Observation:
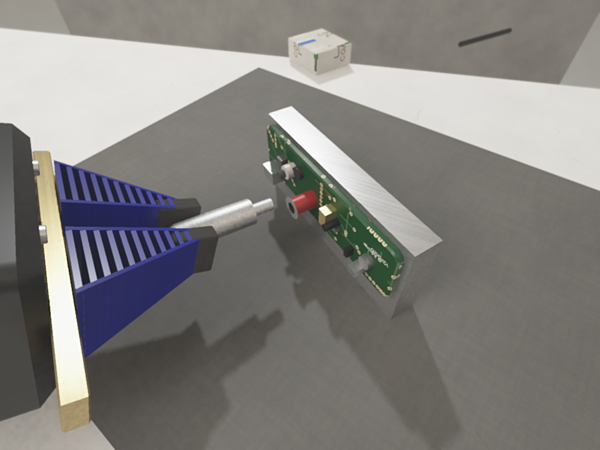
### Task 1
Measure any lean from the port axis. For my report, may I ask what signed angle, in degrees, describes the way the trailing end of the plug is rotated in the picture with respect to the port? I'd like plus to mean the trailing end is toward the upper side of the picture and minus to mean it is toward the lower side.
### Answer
+2.7°
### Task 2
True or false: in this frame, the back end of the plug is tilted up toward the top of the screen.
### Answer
True
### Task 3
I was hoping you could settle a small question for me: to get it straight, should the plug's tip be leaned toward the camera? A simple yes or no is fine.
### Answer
Yes
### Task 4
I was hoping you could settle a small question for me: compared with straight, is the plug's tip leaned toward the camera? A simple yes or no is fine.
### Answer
No
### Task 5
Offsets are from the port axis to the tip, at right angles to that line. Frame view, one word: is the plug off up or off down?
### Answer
up
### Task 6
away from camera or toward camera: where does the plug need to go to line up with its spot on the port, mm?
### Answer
away from camera, 3.8 mm
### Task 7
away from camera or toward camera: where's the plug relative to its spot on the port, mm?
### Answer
toward camera, 3.8 mm
